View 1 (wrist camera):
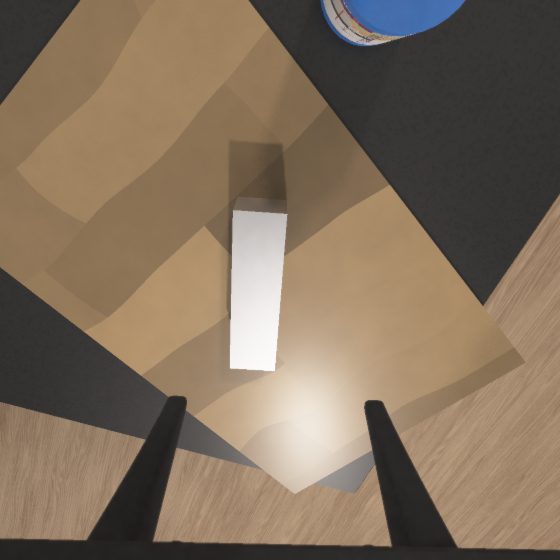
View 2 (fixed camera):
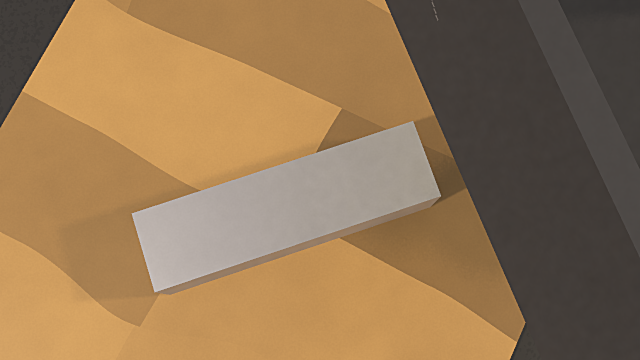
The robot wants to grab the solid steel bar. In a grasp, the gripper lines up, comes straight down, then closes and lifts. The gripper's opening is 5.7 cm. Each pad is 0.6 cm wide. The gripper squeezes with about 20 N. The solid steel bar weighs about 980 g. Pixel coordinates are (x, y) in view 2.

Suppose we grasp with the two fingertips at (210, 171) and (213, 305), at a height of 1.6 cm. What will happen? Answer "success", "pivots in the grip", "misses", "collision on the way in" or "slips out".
pivots in the grip
